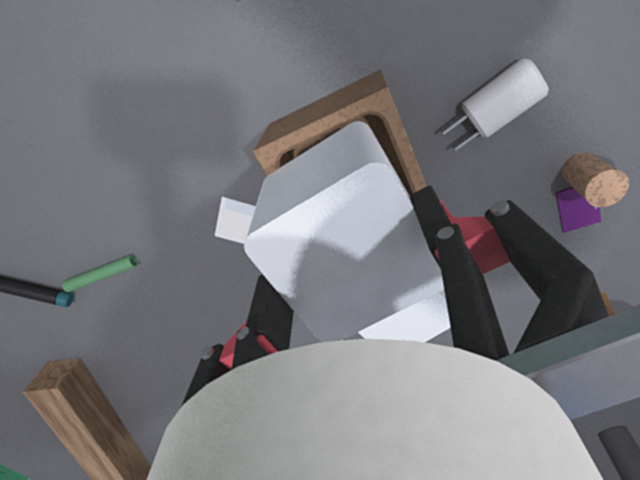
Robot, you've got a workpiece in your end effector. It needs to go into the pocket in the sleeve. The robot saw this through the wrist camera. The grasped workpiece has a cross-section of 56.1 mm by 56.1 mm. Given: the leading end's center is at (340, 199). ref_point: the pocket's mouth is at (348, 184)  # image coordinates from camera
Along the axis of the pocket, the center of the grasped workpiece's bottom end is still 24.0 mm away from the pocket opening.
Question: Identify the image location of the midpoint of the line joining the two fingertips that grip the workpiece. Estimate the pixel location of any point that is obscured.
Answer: (348, 248)

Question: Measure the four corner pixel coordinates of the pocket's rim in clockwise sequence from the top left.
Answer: (273, 158), (378, 110), (419, 209), (322, 246)

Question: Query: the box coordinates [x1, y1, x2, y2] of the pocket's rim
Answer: [273, 110, 419, 246]

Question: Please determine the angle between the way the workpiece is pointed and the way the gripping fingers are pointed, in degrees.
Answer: 3°

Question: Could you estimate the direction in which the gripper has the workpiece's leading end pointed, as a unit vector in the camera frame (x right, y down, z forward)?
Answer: [-0.03, -0.46, 0.89]

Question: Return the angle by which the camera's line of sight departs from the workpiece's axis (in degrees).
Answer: 23°

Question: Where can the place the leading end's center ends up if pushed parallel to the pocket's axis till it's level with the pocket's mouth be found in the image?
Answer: (341, 179)

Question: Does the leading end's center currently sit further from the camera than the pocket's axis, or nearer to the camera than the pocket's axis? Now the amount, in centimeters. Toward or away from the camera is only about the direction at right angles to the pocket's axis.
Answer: Nearer, 0.3 cm

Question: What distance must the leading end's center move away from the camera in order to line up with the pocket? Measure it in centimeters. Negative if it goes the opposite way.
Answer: +0.3

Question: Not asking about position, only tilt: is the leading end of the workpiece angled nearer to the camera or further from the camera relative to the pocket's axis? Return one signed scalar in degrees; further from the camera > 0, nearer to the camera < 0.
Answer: +3

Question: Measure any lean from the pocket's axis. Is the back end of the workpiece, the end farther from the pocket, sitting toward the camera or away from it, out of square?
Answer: Toward the camera

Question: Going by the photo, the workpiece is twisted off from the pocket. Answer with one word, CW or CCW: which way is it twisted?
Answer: CCW

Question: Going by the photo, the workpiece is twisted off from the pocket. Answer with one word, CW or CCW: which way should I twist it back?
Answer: CW

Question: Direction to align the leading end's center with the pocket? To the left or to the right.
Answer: Right
